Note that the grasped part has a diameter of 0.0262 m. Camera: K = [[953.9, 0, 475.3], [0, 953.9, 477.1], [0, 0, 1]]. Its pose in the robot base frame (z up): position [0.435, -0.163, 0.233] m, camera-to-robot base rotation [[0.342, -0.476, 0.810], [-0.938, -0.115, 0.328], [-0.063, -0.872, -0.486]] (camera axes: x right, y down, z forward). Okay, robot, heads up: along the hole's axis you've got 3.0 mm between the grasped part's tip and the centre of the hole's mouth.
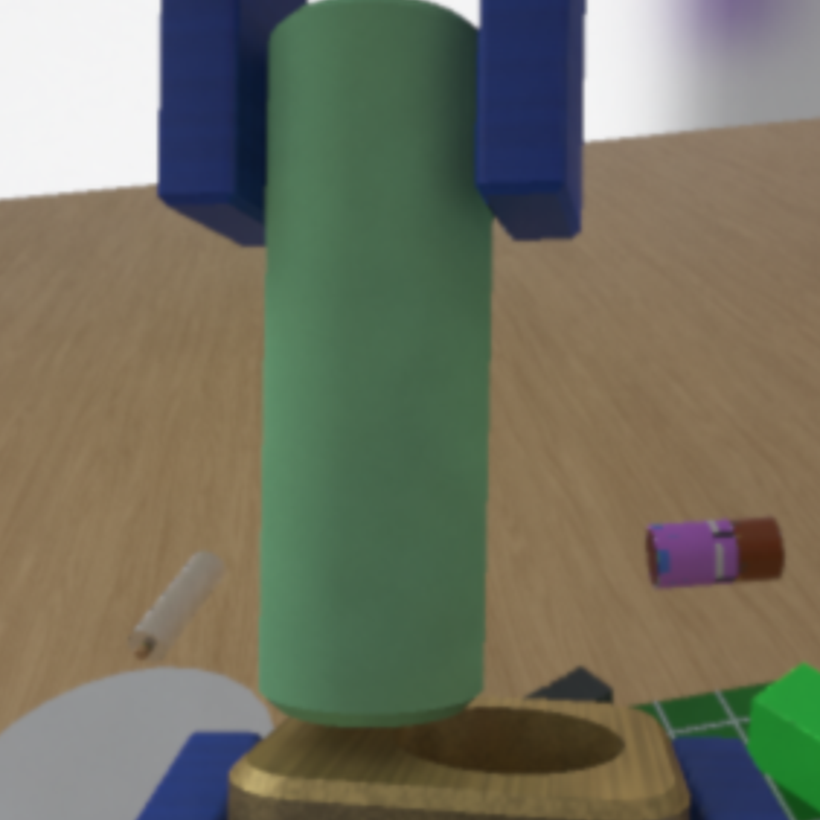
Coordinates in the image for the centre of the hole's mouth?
[508, 736]
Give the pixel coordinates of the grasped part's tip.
[372, 701]
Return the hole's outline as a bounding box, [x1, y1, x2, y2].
[393, 706, 624, 774]
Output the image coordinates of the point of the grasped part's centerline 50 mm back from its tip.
[380, 273]
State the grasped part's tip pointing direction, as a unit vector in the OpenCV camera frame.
[-0.02, 1.00, 0.02]
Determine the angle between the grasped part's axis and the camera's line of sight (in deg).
75.8 degrees
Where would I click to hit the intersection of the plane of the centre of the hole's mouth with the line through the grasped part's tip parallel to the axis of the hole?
[371, 726]
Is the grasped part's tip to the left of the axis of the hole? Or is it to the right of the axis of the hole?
Left
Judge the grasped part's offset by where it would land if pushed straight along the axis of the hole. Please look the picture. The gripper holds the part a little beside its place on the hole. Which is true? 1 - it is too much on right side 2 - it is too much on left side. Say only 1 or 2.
2
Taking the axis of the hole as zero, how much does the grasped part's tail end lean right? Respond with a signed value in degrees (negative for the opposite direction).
-0.7
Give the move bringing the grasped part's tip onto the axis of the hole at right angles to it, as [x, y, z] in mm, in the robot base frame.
[3.4, -15.7, -0.4]
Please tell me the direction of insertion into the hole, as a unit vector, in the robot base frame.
[-0.47, -0.08, -0.88]
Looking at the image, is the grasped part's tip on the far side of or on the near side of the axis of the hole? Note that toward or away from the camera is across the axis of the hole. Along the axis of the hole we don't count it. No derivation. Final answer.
Far side
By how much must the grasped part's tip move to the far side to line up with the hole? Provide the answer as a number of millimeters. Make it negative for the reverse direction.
-2.7
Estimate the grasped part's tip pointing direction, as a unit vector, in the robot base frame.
[-0.47, -0.09, -0.88]
